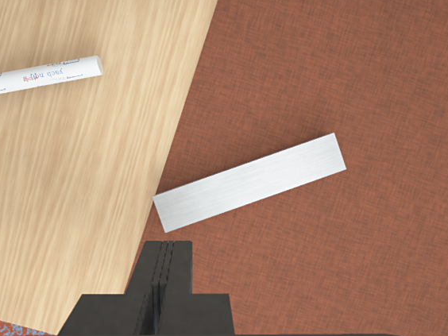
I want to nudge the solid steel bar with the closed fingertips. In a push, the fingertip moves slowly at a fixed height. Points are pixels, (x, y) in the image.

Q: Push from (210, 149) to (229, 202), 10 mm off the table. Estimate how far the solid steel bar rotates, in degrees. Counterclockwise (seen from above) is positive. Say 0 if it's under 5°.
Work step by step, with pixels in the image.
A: In the image, it goes mostly down.
The center of mass is at (248, 182).
The push's line passes left of the center of mass.
Pushing down, left of the center of mass, turns it counterclockwise.
Answer: 26
